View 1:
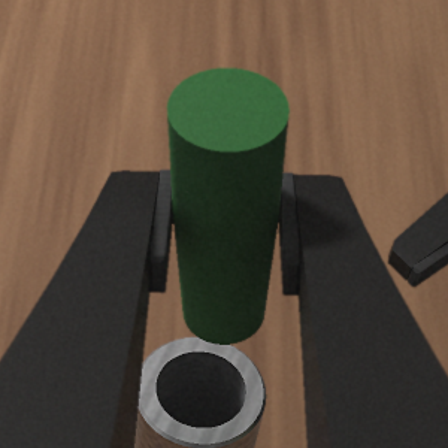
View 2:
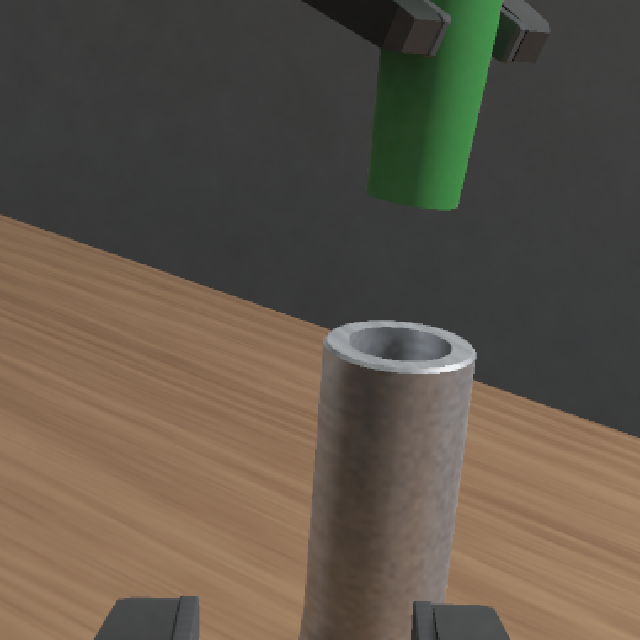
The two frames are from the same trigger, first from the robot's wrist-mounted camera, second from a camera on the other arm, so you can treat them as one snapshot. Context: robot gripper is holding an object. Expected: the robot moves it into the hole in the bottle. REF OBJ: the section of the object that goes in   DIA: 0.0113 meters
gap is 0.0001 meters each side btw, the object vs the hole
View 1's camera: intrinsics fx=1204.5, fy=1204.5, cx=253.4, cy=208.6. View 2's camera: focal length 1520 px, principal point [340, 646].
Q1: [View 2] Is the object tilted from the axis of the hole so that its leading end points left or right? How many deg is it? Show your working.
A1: Leading end at [411, 199]
10 mm back along its center line: [428, 98]
If it were straight, that would be at [421, 98]
The difference has a component of 6.1 px right
At about 9.91 px/mm, that's 6.1 / 9.91 = 0.6 mm
Its rear end leans asin(0.6 / 10) = 3° that way, so its leading end points left
=> 3° left
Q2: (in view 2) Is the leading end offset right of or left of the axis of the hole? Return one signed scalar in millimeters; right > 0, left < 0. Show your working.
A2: Leading end at [411, 199], hole at [400, 343]
Gap along the axis ≈ 15.9 mm
Pushed straight in, it lands at [397, 346]
Its miss has a component of 2.5 px left
Scale that way ≈ 9.15 px/mm
Offset = 2.5 / 9.15 = 0.3 mm
=> -0.3
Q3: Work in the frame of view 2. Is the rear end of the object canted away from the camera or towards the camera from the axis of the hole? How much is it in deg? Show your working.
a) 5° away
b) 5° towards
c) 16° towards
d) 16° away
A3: Leading end at [411, 199]
10 mm back along its center line: [428, 98]
If it were straight, that would be at [421, 98]
The difference has a component of 1.4 px away from the camera
At about 1.72 px/mm, that's 1.4 / 1.72 = 0.8 mm
Its rear end leans asin(0.8 / 10) = 5° that way, so its leading end points towards the camera
=> a
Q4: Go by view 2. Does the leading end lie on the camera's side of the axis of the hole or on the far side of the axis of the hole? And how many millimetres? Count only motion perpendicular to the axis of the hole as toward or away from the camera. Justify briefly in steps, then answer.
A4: View 2: leading end at [411, 199], hole at [400, 343]
View 1: leading end at [223, 311], hole at [201, 388]
Let g be the gap along the axis, d the offset away from view 2's camera, and s the offset to the right in view 2
s ≈ -0.3 mm
In view 2 it looks 14.7 mm out along the axis: 0.95 g + 0.31 d = 14.7
In view 1 it looks 9.3 mm out along the axis: 0.56 g - 0.58 d + 0.59 s = 9.3
Solving: g = 15.8 mm, d = -1.1 mm
=> 1.1 mm to the camera's side
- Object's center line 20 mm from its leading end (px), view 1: [226, 195]
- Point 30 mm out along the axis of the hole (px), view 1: [229, 234]
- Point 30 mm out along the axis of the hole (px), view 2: [429, 53]
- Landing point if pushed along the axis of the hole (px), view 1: [209, 386]
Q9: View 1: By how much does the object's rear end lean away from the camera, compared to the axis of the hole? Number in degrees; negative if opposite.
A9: -1
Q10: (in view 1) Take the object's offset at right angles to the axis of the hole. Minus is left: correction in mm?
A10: -1.0 mm
